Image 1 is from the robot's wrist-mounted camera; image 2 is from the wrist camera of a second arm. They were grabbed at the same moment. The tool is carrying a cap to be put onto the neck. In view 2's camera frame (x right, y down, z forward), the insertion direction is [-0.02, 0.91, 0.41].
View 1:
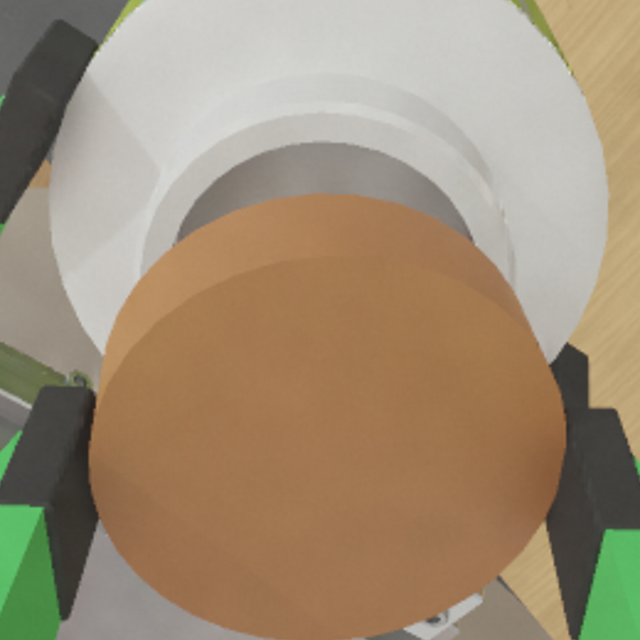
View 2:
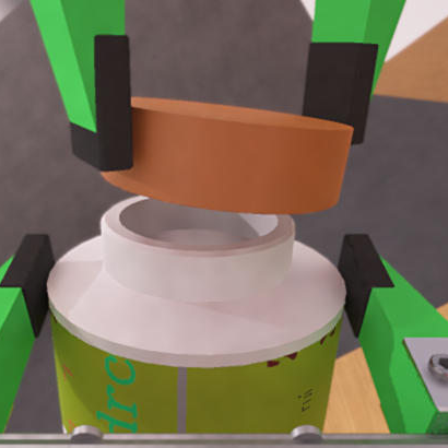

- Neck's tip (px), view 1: (324, 295)
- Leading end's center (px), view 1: (320, 397)
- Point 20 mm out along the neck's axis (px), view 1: (319, 378)
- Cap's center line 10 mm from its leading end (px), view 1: (326, 444)
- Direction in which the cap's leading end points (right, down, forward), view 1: [-0.08, -0.60, 0.80]
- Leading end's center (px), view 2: (219, 182)
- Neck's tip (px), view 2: (198, 215)
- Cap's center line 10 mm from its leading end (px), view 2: (224, 137)
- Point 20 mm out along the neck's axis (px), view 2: (200, 135)
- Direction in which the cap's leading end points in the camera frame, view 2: [-0.11, 0.93, 0.35]
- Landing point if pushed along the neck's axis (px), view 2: (217, 225)
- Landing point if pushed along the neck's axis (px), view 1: (322, 353)

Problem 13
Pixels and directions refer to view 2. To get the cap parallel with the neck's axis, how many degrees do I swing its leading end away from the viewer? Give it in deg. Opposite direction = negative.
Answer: 3

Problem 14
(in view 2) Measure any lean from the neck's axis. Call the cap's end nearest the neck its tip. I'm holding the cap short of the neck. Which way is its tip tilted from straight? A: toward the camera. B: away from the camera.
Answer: A

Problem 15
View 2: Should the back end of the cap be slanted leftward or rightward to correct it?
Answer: It should be slanted leftward.

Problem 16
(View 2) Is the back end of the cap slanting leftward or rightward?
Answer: It slants rightward.

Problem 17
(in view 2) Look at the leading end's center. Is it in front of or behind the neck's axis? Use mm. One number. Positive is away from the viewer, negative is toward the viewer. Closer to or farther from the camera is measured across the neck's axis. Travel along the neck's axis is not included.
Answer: -7.2

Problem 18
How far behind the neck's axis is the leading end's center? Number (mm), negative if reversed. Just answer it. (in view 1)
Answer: 8.6

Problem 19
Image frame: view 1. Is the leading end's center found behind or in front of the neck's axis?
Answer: Behind

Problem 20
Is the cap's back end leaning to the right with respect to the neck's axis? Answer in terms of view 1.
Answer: Yes

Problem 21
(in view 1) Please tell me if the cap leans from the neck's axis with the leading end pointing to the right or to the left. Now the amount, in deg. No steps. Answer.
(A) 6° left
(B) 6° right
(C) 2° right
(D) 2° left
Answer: A
